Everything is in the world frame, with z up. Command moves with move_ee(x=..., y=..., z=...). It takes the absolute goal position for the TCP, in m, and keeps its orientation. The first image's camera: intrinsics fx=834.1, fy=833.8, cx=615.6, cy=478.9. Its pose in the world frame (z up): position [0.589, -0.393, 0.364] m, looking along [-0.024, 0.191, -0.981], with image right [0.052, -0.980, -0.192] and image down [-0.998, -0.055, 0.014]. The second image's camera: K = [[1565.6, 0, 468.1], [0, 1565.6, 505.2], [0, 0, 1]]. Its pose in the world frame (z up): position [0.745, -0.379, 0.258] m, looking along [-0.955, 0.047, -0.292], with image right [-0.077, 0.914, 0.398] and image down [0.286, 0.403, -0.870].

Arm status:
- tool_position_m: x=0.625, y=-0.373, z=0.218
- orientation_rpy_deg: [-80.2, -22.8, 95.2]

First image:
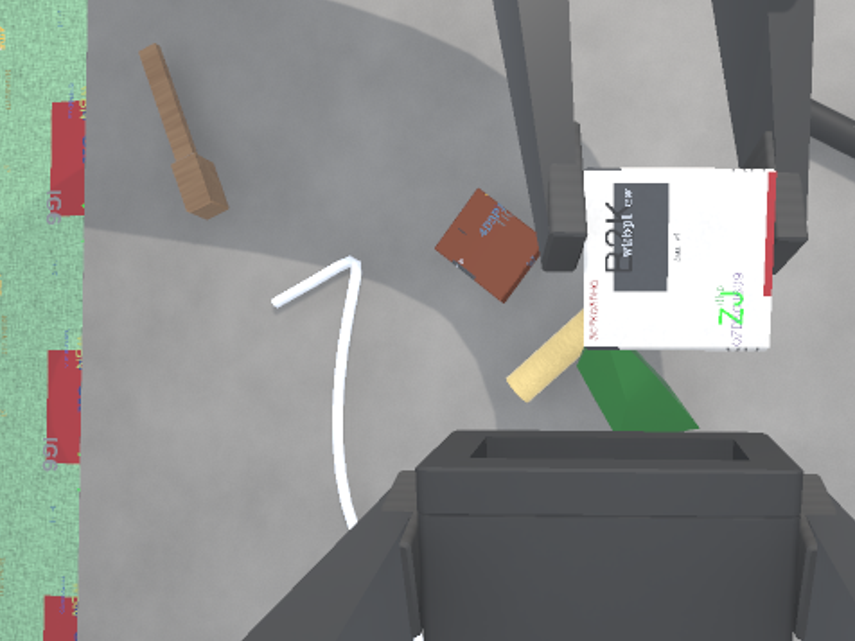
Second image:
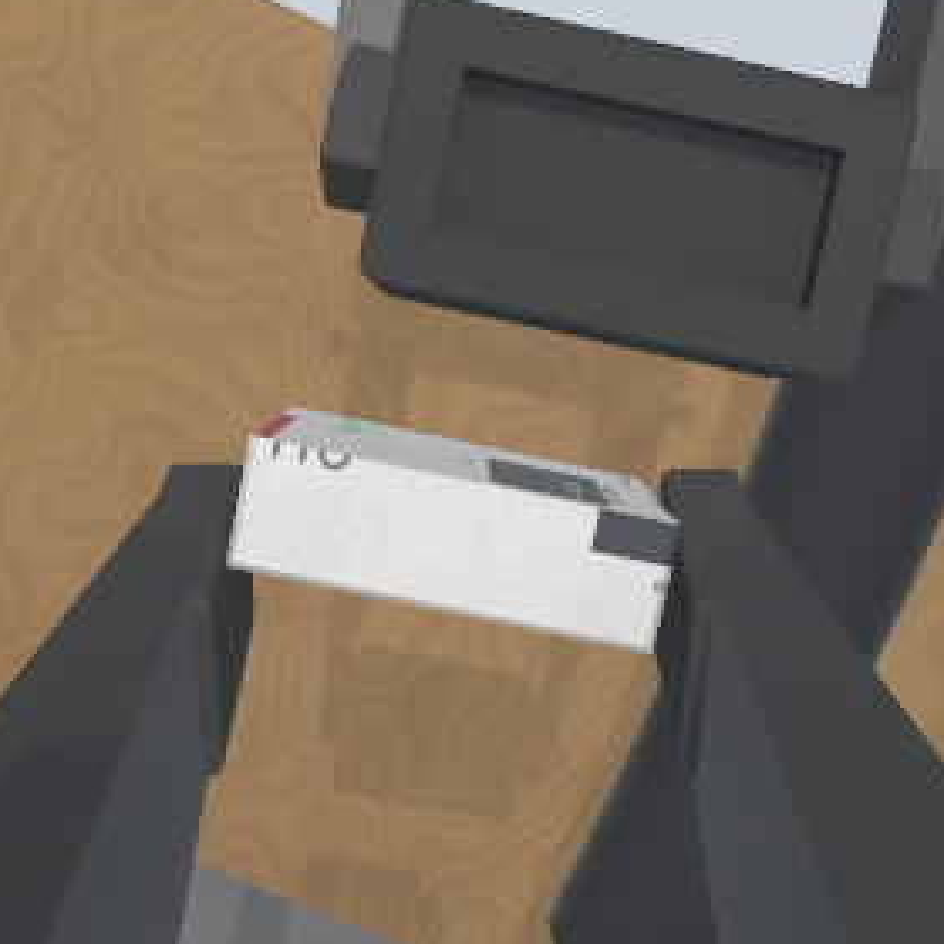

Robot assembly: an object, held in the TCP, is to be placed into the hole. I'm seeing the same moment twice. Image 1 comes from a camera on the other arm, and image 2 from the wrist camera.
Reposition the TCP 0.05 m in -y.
move_ee(x=0.625, y=-0.423, z=0.218)
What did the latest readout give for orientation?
[-80.2, -22.8, 95.2]
